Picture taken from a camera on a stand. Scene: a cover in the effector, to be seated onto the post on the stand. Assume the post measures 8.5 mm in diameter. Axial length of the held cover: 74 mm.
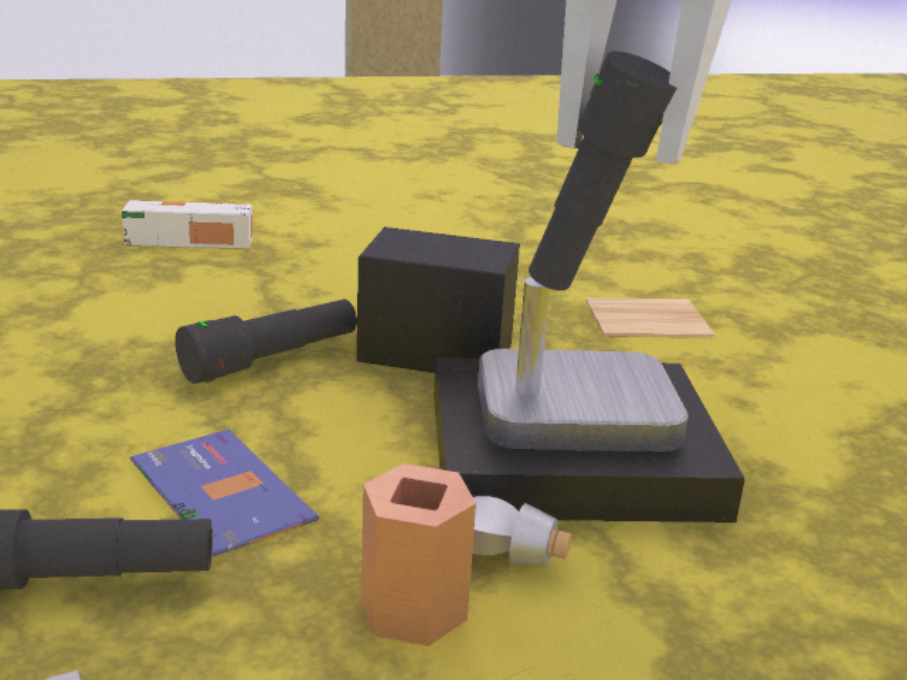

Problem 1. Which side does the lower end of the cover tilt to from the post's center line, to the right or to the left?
Left

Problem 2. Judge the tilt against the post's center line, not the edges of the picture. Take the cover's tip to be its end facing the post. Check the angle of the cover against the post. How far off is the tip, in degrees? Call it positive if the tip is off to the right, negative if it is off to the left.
-17°

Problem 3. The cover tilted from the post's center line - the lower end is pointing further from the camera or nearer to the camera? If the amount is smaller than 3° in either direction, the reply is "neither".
Further

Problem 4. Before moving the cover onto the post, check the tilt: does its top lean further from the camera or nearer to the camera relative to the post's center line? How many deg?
Nearer, 7°
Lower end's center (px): [549, 277]
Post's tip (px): [537, 281]
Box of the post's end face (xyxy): [524, 277, 550, 286]
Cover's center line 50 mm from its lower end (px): [610, 141]
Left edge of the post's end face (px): [524, 280]
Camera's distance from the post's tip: 34.9 cm
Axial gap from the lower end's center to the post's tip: 2.3 mm
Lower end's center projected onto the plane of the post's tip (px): [548, 284]
